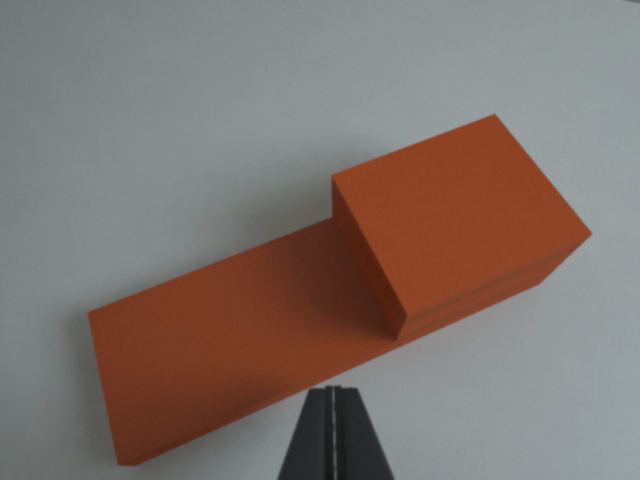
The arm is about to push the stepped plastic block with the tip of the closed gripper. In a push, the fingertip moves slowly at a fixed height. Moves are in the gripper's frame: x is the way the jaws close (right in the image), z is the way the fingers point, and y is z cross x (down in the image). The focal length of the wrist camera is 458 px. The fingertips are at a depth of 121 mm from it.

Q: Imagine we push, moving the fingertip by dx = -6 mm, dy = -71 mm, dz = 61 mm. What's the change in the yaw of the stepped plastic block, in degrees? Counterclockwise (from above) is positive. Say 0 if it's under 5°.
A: 0

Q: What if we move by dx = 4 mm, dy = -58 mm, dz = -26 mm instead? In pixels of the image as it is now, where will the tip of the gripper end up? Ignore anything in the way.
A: (351, 196)

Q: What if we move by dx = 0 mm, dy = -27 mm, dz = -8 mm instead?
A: (331, 316)
